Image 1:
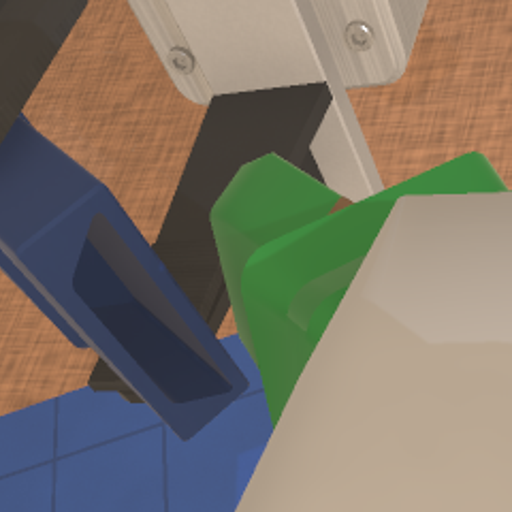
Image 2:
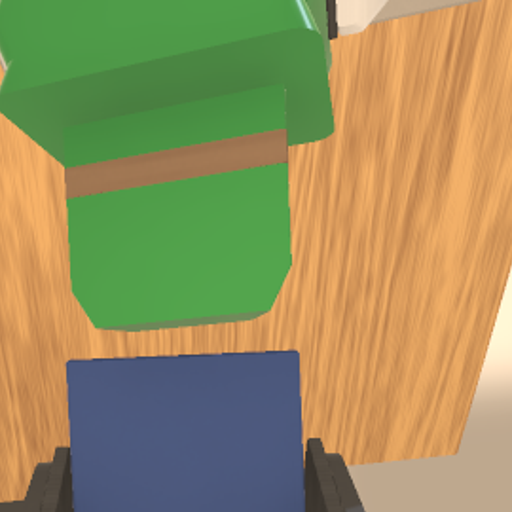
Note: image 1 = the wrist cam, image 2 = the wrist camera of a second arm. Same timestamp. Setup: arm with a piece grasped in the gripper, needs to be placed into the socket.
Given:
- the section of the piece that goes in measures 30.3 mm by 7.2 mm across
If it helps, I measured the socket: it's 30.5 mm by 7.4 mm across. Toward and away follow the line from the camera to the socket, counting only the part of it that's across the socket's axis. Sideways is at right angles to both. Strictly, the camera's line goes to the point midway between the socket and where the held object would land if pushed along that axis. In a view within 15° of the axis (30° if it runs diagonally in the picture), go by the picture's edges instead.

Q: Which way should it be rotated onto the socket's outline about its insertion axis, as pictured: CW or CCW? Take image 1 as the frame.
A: CCW
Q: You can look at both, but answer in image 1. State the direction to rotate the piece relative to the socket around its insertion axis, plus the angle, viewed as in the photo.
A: counterclockwise, 18°
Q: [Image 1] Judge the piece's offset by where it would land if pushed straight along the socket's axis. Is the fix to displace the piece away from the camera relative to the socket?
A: No
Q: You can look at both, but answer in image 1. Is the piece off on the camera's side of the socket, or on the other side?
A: the other side
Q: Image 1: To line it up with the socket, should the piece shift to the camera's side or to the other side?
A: the camera's side
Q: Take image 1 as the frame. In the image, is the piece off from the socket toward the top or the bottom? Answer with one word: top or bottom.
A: top
